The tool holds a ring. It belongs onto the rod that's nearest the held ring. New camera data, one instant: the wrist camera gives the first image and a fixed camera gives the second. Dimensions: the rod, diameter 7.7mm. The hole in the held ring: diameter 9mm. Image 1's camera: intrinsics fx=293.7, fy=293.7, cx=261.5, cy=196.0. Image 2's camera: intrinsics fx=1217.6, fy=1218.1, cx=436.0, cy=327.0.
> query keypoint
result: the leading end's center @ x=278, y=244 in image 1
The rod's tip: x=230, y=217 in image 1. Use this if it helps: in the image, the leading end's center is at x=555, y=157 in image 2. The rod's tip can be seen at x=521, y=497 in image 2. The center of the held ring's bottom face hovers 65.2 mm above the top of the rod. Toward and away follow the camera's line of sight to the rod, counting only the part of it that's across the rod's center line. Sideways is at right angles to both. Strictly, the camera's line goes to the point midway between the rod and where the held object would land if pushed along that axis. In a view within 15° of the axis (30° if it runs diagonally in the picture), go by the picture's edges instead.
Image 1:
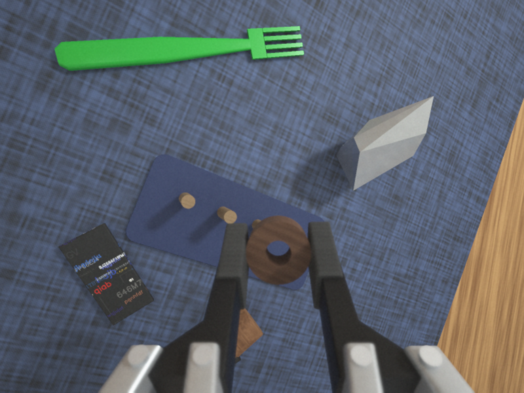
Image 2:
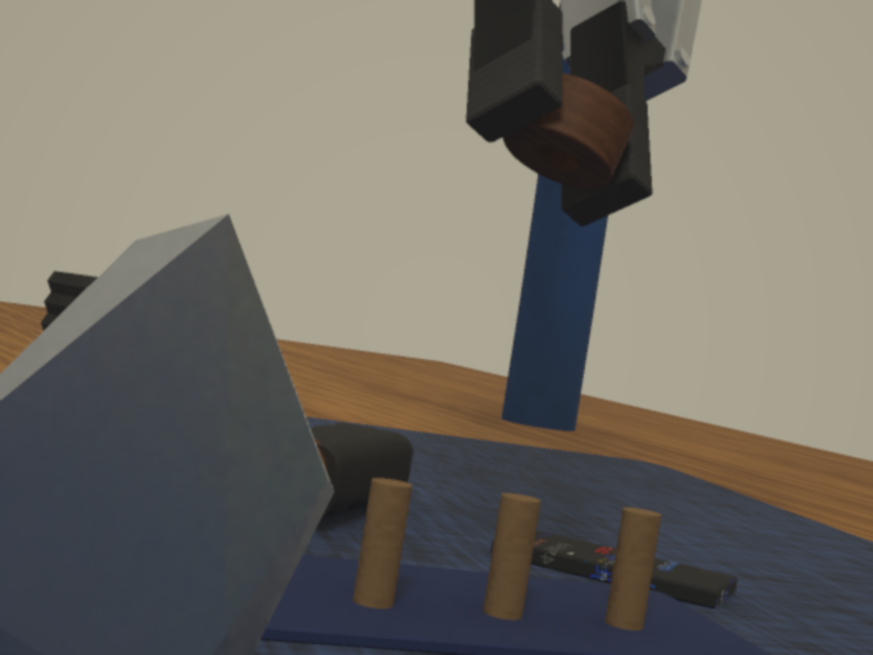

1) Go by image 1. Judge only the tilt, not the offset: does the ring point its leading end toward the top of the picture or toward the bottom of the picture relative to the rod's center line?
up
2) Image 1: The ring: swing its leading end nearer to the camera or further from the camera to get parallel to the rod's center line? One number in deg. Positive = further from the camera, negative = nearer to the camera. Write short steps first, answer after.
Leading end at x=278, y=244
10 mm back along its center line: x=278, y=252
If it were straight, that would be at x=288, y=250
The difference has a component of 7.4 px nearer to the camera
At about 2.57 px/mm, that's 7.4 / 2.57 = 2.9 mm
Its back end leans asin(2.9 / 10) = 17° that way, so its leading end points further from the camera
=> -17
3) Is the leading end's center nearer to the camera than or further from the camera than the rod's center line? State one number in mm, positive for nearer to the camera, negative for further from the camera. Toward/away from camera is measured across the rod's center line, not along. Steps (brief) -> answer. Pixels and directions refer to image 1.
Image 1: leading end at x=278, y=244, rod at x=230, y=217
Image 2: leading end at x=555, y=157, rod at x=521, y=497
Let g be the gap along the axis, d the offset away from image 1's camera, and s the offset downward in image 1
s ≈ -0.9 mm
In image 1 it looks 20.9 mm out along the axis: 0.26 g + 0.96 d + 0.01 s = 20.9
In image 2 it looks 64.3 mm out along the axis: 0.99 g - 0.03 d + 0.14 s = 64.3
Solving: g = 65.2 mm, d = 4.1 mm
=> -4.1
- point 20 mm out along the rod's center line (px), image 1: x=238, y=222
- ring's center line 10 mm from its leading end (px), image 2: x=575, y=113
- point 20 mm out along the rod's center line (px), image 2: x=537, y=394
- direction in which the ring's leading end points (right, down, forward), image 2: [-0.41, 0.88, -0.24]
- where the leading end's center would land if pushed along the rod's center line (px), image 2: x=501, y=495
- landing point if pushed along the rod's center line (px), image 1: x=236, y=219
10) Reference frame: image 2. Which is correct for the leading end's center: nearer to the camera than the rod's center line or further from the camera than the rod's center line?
nearer
